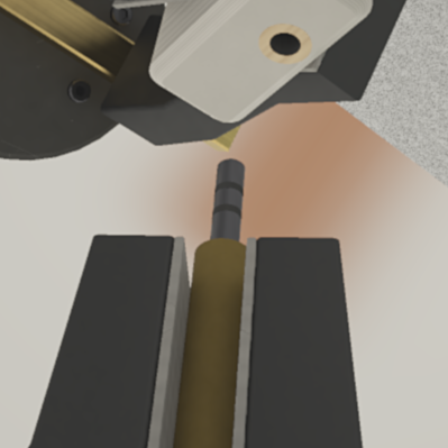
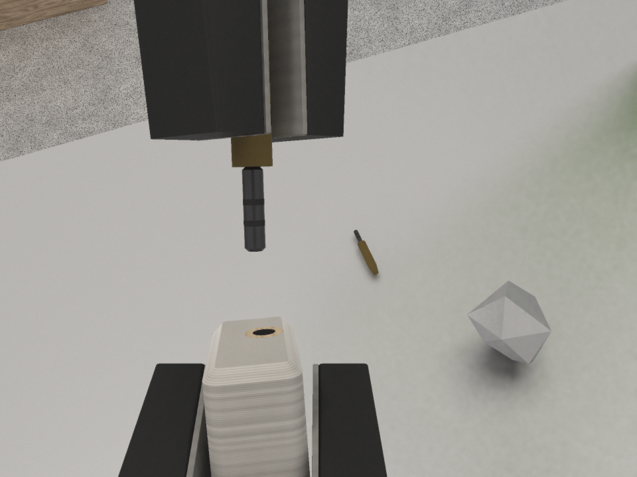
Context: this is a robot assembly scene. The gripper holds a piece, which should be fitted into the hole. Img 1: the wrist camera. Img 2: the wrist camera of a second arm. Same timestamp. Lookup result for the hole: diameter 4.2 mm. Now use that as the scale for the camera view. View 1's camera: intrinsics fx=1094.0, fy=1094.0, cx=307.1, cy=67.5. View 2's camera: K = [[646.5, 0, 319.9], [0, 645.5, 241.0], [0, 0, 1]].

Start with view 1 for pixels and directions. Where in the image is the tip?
(231, 165)
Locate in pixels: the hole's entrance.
(285, 44)
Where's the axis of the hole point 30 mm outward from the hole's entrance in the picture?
(260, 223)
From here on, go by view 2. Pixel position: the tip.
(255, 250)
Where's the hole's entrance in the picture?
(264, 332)
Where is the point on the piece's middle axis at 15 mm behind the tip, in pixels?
(252, 160)
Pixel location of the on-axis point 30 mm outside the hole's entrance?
(250, 167)
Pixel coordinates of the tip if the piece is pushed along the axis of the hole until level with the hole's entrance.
(263, 345)
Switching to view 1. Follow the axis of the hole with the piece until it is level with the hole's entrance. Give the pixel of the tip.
(246, 74)
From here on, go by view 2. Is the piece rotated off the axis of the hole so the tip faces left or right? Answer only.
left
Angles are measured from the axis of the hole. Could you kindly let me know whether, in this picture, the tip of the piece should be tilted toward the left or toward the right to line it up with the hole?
The tip should be tilted toward the right.
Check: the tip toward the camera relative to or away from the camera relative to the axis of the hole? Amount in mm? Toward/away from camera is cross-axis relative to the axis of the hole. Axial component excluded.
toward, 7.9 mm
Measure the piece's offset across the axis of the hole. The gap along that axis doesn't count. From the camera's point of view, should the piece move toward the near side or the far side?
Toward the far side.
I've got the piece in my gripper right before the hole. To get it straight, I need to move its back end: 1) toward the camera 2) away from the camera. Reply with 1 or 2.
1
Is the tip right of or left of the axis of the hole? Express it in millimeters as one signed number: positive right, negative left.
-0.4
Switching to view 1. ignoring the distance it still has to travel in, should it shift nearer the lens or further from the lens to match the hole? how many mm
nearer the lens, 6.6 mm
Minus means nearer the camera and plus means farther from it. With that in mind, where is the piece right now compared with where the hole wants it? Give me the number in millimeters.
+6.6 mm
